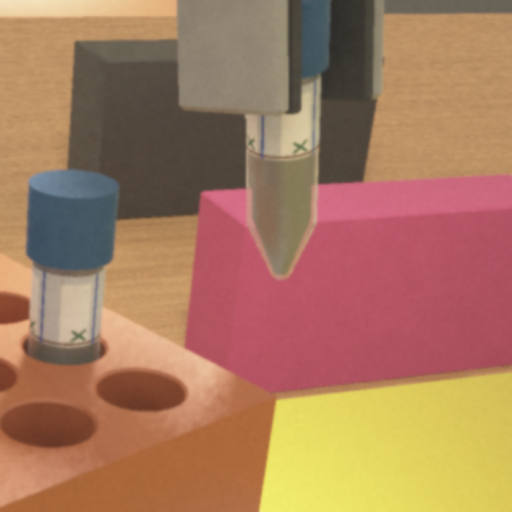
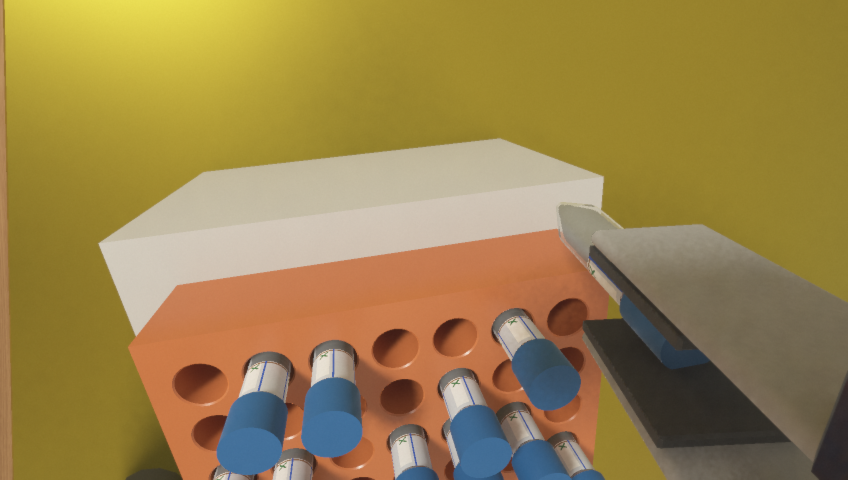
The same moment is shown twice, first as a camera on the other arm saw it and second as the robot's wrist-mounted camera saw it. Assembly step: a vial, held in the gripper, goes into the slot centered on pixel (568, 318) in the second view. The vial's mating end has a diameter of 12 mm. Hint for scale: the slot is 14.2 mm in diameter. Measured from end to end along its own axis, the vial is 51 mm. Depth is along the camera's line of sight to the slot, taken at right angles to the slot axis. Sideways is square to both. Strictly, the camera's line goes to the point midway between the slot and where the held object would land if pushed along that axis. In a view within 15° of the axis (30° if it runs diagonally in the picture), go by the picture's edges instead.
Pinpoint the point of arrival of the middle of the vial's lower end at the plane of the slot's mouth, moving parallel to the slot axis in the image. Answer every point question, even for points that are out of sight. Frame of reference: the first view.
[275, 312]
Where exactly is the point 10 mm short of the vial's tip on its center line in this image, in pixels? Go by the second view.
[579, 224]
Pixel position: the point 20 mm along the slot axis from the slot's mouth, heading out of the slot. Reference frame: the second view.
[603, 355]
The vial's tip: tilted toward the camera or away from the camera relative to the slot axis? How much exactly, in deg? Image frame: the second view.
toward, 7°
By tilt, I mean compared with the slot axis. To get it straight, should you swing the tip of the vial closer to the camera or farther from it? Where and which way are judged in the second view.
farther
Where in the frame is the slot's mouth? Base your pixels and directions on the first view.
[140, 388]
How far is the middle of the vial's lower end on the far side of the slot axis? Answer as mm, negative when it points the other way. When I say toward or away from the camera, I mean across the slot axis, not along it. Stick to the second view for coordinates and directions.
-35.0
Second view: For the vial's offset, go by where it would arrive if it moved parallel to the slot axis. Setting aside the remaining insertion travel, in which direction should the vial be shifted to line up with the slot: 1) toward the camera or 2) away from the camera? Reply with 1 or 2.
2
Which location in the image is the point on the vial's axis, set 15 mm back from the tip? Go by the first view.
[281, 199]
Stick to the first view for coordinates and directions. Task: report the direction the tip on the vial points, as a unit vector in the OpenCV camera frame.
[0.09, 0.84, 0.53]
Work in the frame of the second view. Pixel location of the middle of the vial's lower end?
[561, 206]
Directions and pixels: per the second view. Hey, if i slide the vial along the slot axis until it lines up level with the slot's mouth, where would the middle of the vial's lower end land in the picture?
[548, 199]
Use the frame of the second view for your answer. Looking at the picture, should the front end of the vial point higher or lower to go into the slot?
lower
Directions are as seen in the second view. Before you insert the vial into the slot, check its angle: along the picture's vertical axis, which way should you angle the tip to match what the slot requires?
Down
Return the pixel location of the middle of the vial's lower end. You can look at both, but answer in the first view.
[280, 275]
